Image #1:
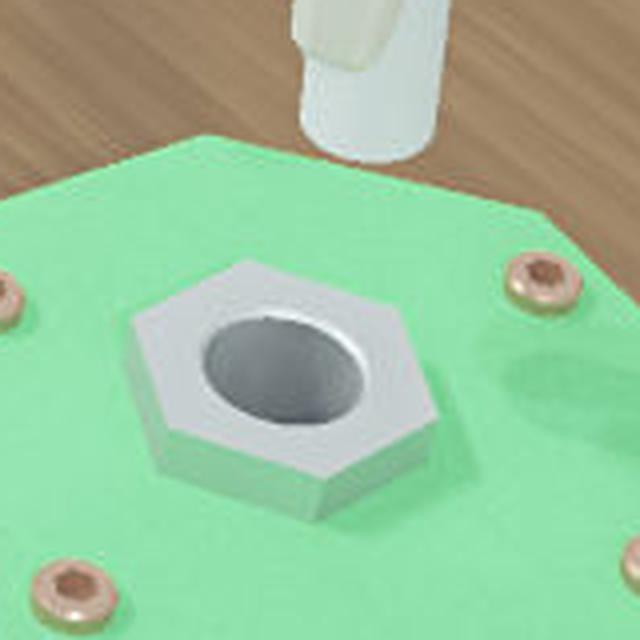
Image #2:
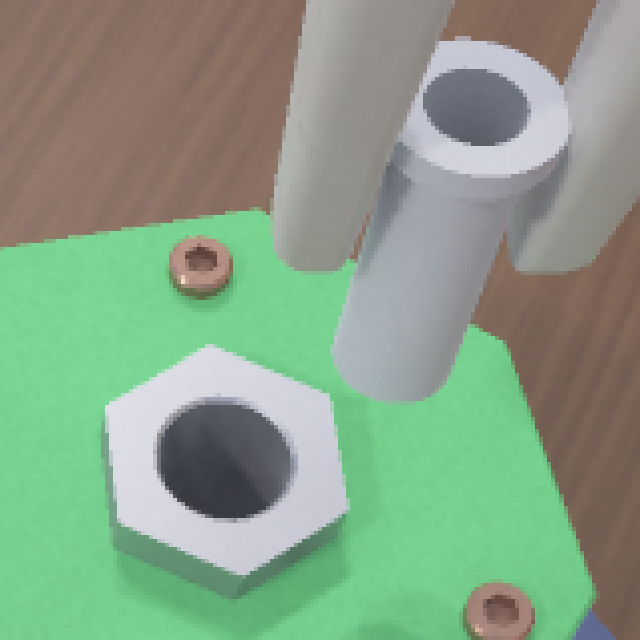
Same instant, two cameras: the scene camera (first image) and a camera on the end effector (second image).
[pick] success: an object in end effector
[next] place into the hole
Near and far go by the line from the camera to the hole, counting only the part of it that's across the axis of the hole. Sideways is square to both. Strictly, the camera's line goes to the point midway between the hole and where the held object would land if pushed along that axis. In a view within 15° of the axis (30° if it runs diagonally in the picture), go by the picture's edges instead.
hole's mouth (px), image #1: (285, 367)
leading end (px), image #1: (367, 121)
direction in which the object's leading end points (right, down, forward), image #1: [-0.11, 0.79, 0.61]
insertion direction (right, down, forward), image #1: [-0.21, 0.76, 0.62]
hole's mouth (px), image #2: (225, 457)
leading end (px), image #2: (392, 355)
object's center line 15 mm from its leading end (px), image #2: (442, 207)
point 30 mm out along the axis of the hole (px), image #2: (299, 216)
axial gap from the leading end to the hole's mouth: 13.7 mm
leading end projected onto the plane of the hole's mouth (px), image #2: (350, 454)
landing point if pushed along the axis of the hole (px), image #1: (328, 277)
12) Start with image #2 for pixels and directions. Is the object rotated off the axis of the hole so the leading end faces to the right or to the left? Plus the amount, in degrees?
right, 3°
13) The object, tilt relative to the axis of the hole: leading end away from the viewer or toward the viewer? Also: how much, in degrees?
toward, 5°
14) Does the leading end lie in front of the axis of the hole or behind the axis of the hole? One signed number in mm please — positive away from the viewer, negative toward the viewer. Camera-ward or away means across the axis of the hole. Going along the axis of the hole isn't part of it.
4.1
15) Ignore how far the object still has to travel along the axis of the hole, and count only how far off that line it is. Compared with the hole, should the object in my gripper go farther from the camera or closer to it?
It should go closer to the camera.
